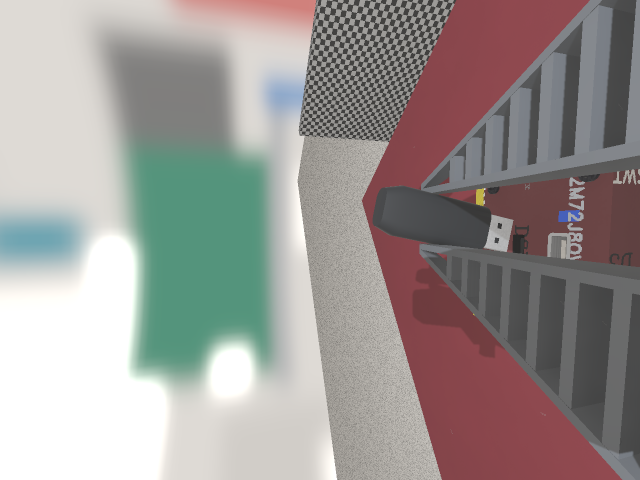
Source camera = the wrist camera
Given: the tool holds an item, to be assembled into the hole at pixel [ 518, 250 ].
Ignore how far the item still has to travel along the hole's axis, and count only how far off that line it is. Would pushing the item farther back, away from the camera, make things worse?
No
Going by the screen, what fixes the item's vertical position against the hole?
Bring it lower
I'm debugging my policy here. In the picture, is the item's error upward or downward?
Upward
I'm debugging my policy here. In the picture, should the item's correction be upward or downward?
Downward
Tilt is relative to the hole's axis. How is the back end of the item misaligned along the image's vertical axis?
Tilted up
